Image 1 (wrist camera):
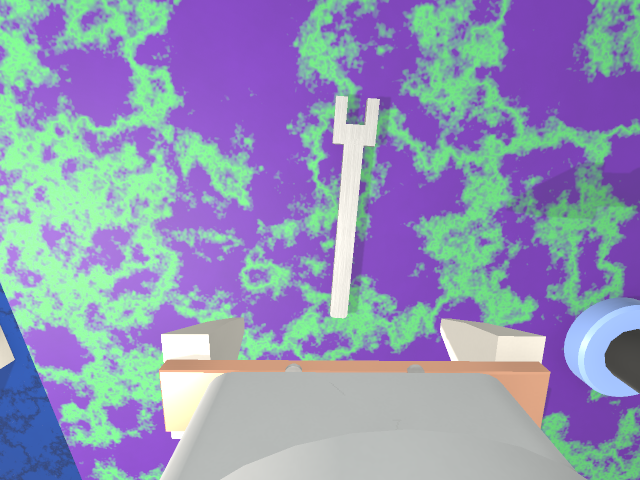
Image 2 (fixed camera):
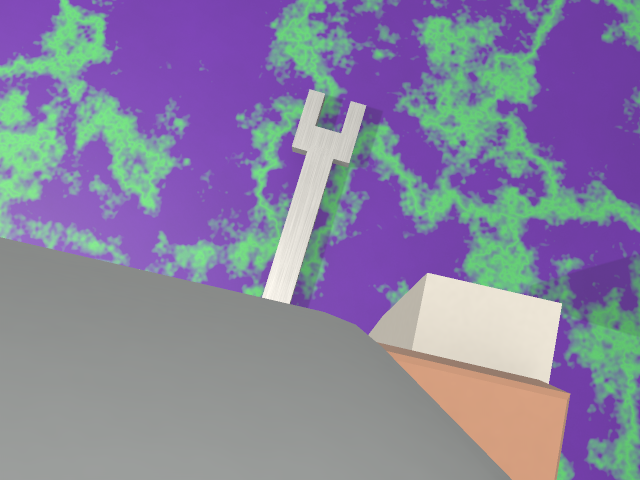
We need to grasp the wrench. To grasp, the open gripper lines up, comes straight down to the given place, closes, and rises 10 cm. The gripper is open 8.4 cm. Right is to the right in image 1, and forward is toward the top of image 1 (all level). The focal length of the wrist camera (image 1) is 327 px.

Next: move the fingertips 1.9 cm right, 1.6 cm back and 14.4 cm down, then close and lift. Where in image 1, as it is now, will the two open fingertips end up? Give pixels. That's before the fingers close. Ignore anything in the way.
(304, 264) and (401, 264)

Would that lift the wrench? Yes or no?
Yes

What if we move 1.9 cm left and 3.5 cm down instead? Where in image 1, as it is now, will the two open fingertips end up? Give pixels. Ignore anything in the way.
(223, 293) and (380, 294)

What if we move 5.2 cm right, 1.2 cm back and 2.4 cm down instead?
(359, 323) and (525, 324)

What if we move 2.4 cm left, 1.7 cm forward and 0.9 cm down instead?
(193, 279) and (382, 280)

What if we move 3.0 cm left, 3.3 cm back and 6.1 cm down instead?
(220, 327) and (353, 328)

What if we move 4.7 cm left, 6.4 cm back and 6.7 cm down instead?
(201, 365) and (327, 366)

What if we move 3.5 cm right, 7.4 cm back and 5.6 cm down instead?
(324, 390) and (455, 391)

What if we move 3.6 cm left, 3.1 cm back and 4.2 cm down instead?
(200, 339) and (346, 340)

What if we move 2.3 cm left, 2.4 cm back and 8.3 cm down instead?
(239, 300) and (360, 301)
